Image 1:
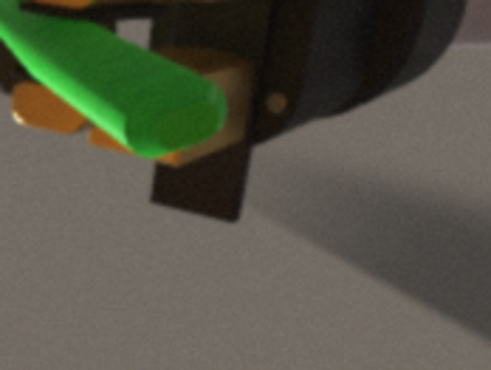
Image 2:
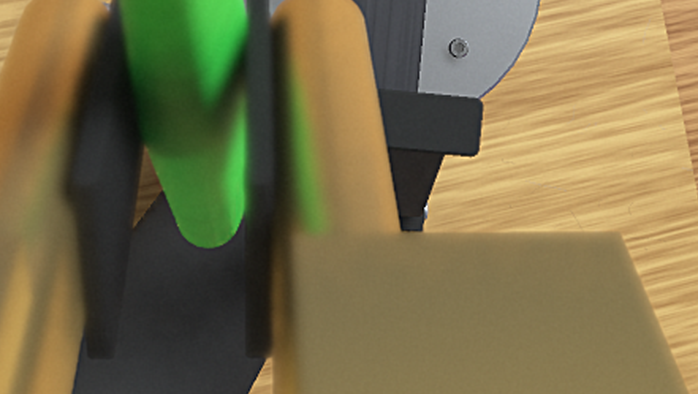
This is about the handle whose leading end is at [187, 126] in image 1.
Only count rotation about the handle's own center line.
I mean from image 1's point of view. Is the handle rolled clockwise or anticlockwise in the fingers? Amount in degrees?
20° anticlockwise
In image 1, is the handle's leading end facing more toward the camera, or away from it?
Toward
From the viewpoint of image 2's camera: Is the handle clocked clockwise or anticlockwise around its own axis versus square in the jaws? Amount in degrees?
20° clockwise
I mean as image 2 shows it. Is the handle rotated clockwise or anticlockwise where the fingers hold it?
Clockwise
